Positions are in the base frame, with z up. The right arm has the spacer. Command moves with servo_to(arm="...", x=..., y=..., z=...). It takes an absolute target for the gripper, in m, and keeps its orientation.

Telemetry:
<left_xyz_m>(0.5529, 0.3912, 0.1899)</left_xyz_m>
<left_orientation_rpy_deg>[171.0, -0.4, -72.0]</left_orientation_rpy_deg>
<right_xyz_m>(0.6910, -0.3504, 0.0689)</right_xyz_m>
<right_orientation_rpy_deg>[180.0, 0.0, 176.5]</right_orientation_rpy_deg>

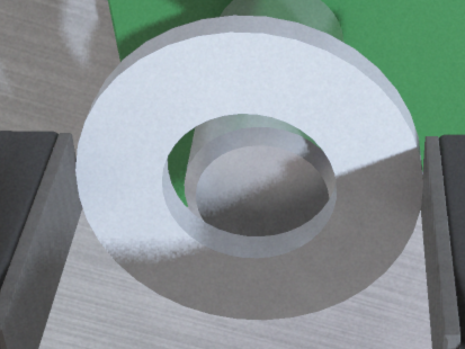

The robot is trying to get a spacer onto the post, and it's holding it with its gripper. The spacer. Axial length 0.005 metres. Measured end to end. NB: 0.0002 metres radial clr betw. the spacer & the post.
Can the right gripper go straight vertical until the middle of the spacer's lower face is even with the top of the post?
servo_to(arm="right", x=0.6910, y=-0.3504, z=0.0662)
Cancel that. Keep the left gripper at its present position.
servo_to(arm="left", x=0.5529, y=0.3912, z=0.1899)
